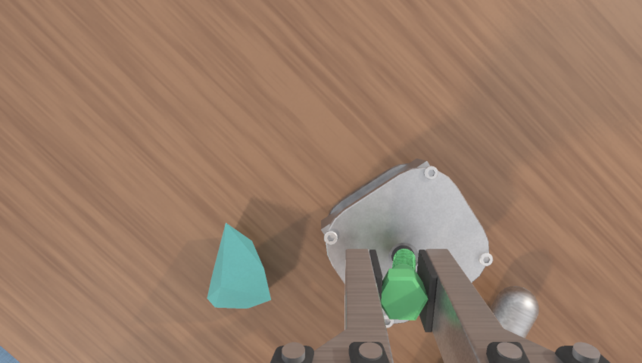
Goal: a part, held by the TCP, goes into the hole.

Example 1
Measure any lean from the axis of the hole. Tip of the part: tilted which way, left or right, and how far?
12° to the right
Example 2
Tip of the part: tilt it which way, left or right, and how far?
12° to the left
